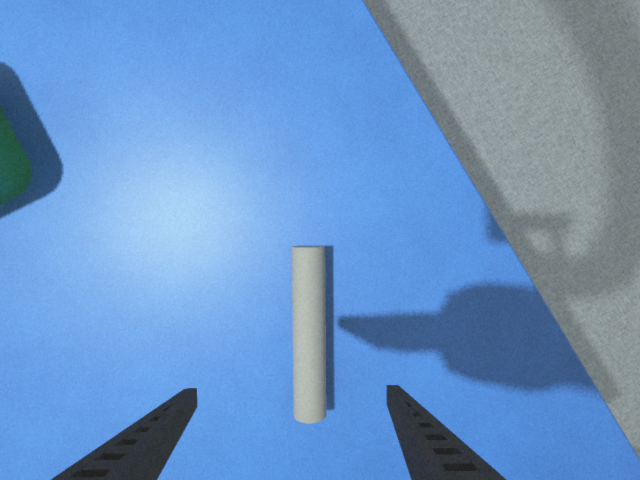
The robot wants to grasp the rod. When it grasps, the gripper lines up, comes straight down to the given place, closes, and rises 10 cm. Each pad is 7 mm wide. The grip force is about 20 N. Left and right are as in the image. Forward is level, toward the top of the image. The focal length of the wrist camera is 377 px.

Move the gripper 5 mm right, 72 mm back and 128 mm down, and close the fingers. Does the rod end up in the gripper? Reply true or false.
true

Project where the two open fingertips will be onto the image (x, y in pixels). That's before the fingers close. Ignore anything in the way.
(263, 411) and (359, 410)

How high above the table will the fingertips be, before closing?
11 mm
